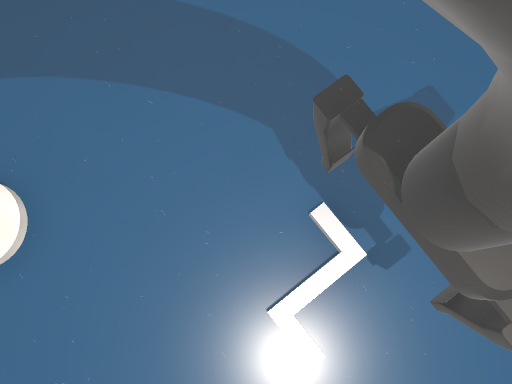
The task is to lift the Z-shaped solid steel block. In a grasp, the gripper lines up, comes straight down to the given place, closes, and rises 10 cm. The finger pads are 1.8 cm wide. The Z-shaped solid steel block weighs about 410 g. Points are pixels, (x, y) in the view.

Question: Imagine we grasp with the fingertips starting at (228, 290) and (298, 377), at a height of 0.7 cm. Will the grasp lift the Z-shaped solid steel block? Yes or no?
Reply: No
